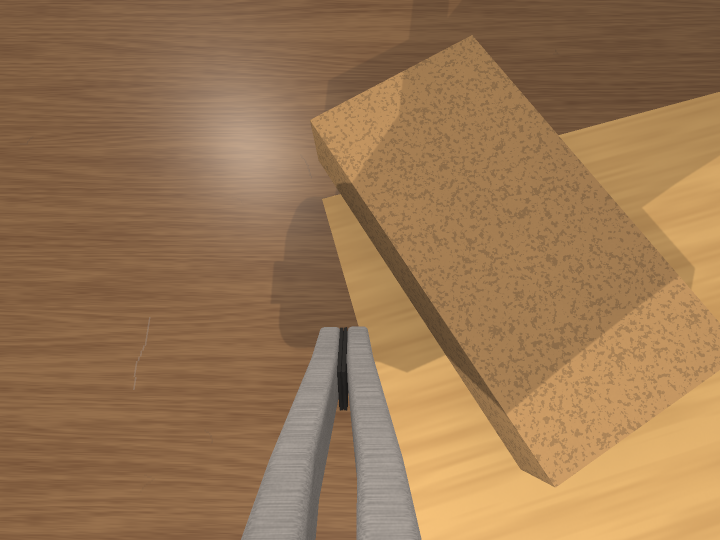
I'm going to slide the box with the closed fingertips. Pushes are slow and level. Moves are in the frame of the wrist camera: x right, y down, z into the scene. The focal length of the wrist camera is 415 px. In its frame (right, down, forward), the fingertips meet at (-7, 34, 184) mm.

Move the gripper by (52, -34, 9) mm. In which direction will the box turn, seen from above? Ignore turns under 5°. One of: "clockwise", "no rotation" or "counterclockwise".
no rotation

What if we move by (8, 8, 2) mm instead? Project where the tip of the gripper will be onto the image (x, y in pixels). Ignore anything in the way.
(363, 363)
